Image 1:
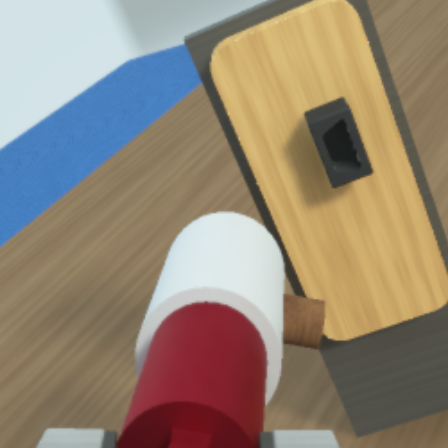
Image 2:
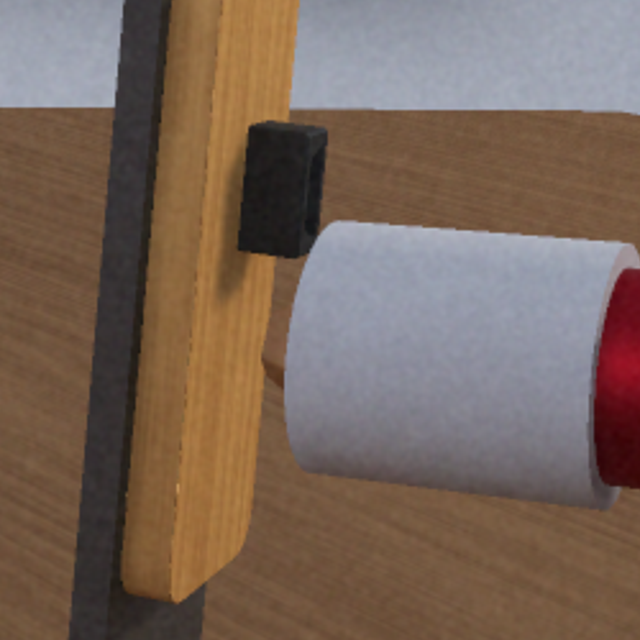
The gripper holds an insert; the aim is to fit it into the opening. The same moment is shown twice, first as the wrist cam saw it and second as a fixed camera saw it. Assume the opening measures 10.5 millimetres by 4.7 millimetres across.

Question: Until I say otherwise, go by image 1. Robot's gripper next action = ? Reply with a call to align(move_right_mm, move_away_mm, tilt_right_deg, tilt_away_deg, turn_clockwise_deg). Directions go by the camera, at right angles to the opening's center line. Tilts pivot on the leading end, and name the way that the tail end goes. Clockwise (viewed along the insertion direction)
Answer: align(24.1, -15.4, 5, 3, -31)
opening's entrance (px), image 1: [341, 149]
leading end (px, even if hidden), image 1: [227, 261]
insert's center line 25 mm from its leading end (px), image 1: [213, 331]
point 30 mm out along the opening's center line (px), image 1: [372, 219]
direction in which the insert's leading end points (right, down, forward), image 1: [0.13, -0.37, 0.92]
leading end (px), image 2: [270, 340]
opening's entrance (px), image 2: [313, 193]
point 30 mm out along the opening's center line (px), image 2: [592, 232]
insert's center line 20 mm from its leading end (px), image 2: [470, 360]
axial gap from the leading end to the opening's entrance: 0.44 cm
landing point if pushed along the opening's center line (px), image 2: [226, 333]
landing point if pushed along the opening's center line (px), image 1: [226, 250]

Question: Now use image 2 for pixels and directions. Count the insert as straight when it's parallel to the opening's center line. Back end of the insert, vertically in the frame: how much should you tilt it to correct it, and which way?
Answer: 3°, down

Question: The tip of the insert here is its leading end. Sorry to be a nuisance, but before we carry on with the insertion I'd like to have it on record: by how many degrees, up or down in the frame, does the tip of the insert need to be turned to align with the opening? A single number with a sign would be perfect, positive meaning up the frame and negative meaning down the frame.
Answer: +3°
